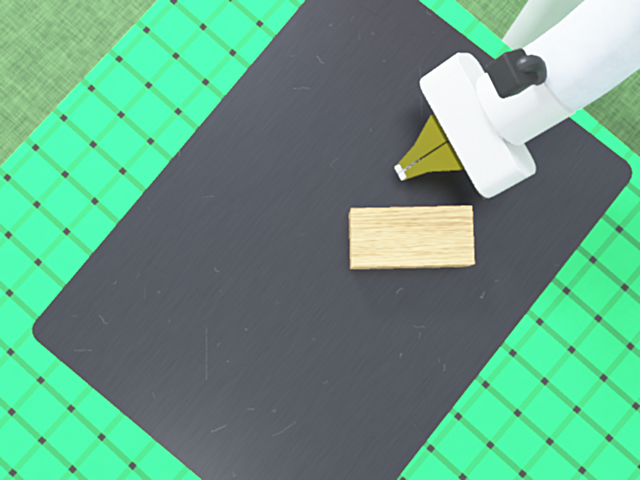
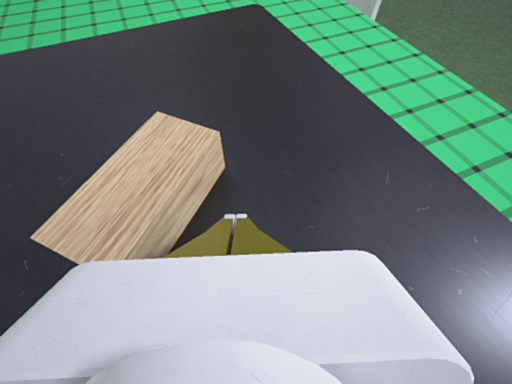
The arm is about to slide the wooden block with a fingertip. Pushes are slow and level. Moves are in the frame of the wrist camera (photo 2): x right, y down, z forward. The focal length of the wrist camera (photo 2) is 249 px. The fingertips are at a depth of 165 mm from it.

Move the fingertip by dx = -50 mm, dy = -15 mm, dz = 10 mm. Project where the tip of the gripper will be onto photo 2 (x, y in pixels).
[166, 202]

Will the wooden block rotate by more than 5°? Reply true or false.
false
